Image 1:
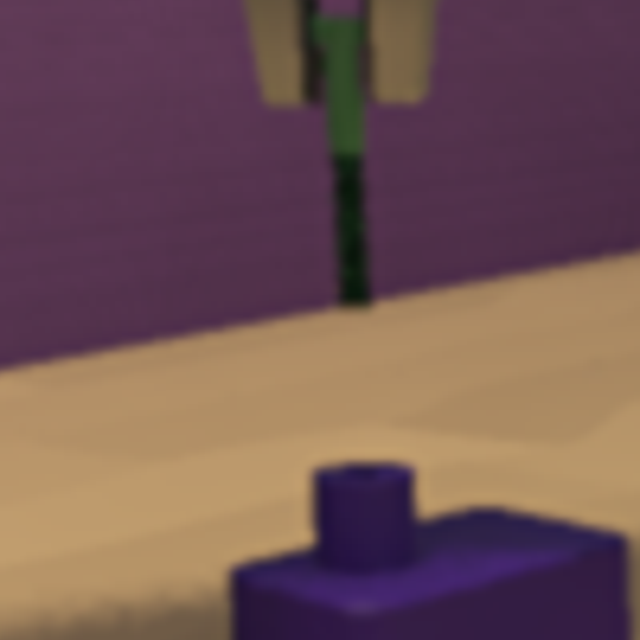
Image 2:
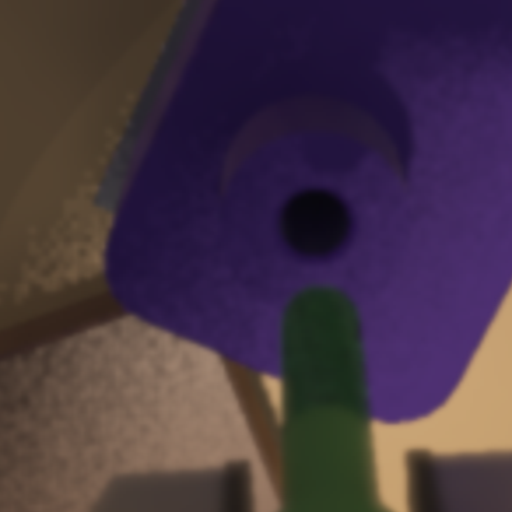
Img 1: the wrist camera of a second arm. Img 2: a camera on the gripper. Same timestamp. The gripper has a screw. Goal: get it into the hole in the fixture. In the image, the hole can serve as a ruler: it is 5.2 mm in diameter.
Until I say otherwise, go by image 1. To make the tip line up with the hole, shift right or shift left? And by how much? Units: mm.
0.0 mm
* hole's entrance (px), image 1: x=362, y=471
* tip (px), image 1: x=354, y=309
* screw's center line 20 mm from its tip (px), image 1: x=347, y=157
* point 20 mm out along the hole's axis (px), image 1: x=355, y=322
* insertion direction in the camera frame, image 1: [0.05, 0.99, 0.11]
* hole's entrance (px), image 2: x=314, y=224
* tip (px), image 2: x=320, y=320
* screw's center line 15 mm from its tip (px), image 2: x=325, y=409
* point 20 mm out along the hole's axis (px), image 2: x=320, y=311
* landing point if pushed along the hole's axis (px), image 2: x=314, y=225
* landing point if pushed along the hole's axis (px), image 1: x=362, y=471

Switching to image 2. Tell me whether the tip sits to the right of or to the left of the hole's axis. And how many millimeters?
0.0 mm
